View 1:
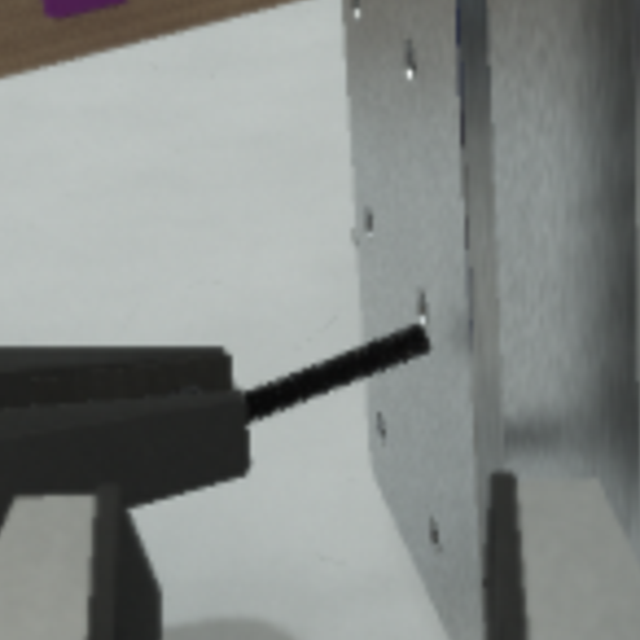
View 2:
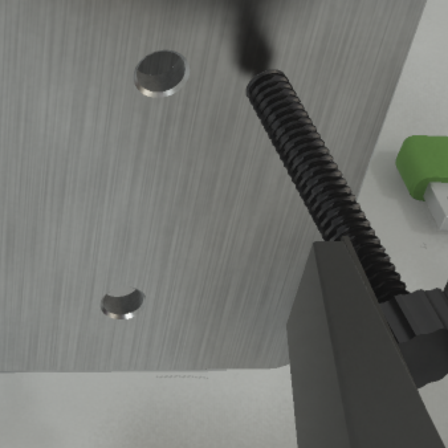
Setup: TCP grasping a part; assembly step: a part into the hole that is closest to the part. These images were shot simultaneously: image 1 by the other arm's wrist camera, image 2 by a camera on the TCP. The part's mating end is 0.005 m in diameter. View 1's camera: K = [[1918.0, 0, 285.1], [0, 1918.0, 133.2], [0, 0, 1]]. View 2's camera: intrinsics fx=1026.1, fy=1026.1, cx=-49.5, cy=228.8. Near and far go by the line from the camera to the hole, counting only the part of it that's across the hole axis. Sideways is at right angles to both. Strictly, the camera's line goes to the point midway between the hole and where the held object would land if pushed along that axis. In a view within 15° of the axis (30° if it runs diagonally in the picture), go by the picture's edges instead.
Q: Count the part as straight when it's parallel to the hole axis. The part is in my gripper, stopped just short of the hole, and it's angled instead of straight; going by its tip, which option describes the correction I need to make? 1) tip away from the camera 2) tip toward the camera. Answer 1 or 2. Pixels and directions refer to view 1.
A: 2
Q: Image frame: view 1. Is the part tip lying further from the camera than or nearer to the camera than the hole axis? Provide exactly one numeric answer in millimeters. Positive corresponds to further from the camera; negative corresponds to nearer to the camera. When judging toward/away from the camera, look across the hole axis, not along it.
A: -10.8
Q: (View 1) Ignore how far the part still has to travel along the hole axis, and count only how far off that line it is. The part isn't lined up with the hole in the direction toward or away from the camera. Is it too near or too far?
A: Too near
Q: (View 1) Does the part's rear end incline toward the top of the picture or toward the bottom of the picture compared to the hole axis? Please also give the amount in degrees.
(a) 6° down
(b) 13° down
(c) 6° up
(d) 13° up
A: b
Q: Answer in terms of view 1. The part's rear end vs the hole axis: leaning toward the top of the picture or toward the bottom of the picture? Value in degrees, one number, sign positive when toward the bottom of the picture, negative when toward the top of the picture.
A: 13
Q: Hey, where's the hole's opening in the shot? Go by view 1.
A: (422, 307)
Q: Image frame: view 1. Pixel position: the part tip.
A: (424, 337)
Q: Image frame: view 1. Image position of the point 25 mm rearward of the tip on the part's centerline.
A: (267, 399)
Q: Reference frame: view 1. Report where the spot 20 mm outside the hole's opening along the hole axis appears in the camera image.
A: (292, 324)
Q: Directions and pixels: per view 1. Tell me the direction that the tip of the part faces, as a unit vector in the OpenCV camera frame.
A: [0.91, -0.33, 0.25]
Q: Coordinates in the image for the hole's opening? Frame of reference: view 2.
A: (161, 74)
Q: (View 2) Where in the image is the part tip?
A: (265, 83)
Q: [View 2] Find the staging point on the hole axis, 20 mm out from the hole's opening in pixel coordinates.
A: (193, 179)
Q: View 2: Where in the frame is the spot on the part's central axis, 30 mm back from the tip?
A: (379, 290)
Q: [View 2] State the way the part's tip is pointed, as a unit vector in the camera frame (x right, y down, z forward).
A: [-0.19, -0.77, 0.61]
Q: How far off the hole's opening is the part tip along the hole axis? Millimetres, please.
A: 2.6 mm
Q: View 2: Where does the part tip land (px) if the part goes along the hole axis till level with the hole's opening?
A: (259, 71)
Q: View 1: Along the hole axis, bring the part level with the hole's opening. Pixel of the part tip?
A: (441, 335)
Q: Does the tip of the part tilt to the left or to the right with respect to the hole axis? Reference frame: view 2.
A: left
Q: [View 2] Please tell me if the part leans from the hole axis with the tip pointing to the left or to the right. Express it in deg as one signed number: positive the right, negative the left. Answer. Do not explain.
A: -5
